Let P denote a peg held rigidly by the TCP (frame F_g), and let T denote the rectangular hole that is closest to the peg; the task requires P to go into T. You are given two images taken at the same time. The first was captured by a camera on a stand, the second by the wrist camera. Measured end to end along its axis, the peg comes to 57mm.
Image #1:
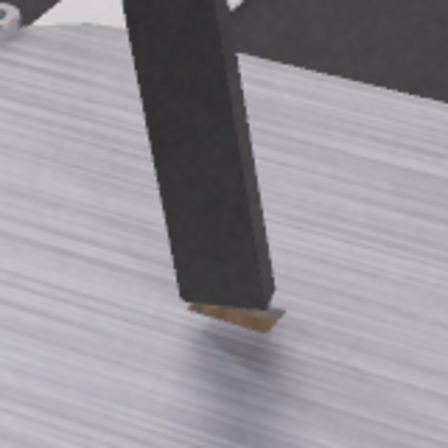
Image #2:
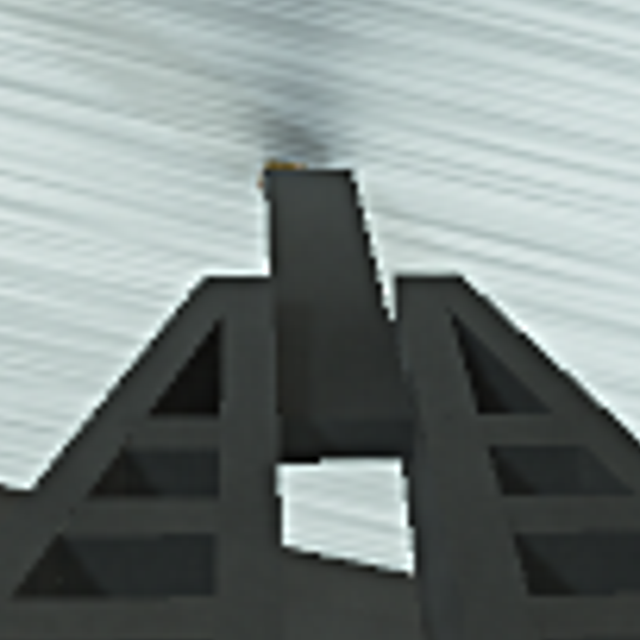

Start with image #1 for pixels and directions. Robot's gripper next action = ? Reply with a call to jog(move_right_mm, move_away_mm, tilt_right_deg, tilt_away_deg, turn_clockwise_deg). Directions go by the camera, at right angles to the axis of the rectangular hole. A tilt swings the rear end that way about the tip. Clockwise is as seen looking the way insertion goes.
jog(0.4, 0.8, 1, 5, 14)
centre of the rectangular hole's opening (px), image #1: (235, 310)
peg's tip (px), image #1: (228, 295)
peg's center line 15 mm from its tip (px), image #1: (203, 157)
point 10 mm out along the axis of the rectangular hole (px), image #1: (221, 213)
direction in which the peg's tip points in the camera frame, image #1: [0.10, 0.77, 0.63]
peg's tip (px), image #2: (308, 184)
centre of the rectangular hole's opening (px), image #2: (306, 185)
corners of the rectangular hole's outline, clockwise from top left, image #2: (266, 159), (354, 179), (346, 210), (258, 190)
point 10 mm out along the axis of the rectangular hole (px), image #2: (312, 226)
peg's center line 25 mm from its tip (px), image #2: (321, 269)
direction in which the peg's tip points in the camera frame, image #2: [0.01, -0.15, 0.99]
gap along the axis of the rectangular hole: 2.3 mm
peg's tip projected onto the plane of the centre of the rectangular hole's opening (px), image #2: (307, 175)
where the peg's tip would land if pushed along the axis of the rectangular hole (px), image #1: (231, 316)
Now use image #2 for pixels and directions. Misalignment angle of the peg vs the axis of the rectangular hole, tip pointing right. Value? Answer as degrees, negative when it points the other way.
0
